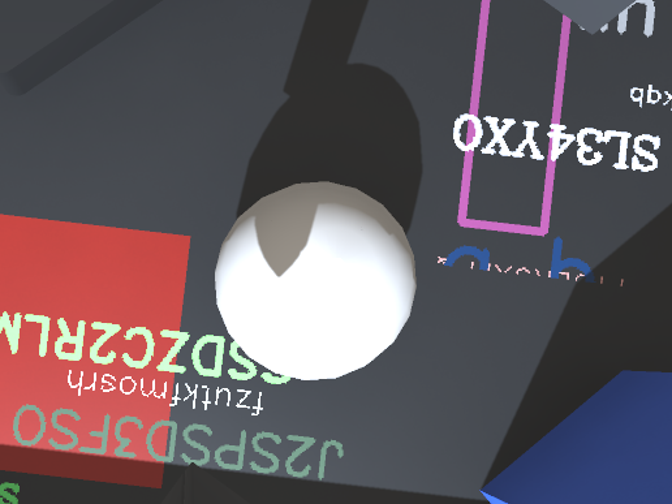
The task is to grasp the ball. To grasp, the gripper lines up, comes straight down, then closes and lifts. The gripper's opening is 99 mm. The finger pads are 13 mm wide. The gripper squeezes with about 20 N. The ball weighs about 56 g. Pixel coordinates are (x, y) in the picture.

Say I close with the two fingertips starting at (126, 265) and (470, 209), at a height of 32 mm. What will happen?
It's held firmly, and lifts cleanly.
